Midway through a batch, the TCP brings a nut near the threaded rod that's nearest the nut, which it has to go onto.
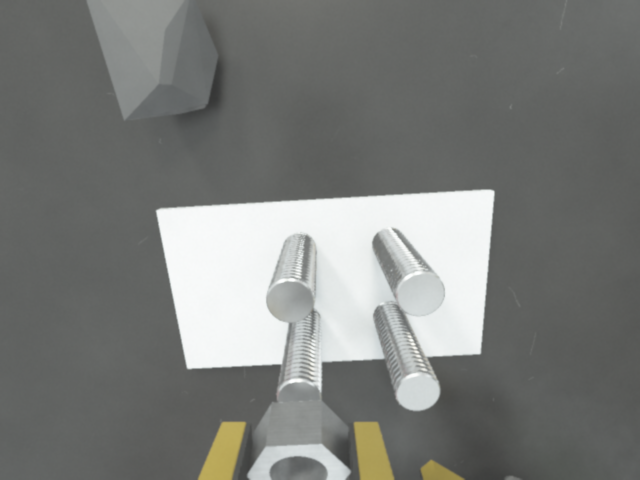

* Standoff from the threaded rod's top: 11.4 mm
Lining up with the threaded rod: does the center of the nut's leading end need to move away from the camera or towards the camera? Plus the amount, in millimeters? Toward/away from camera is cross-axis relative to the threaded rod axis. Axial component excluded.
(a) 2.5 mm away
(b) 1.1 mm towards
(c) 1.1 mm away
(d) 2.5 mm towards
b
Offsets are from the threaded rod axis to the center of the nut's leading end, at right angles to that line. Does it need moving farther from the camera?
No.
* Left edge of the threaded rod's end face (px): (278, 397)
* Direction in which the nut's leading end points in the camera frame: [0.00, -0.46, 0.89]
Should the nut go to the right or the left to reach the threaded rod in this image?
The left
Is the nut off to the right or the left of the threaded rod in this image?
The right
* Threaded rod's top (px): (299, 399)
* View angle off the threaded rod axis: 41°
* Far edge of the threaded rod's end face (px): (297, 416)
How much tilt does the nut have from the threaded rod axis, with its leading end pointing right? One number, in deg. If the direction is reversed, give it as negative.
-1
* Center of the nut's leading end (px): (301, 428)
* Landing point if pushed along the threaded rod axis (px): (302, 401)
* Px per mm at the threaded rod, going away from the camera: 2.4
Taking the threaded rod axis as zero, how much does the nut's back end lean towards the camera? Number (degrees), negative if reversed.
-10
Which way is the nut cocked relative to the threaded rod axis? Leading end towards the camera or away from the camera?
Towards
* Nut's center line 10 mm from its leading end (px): (299, 460)
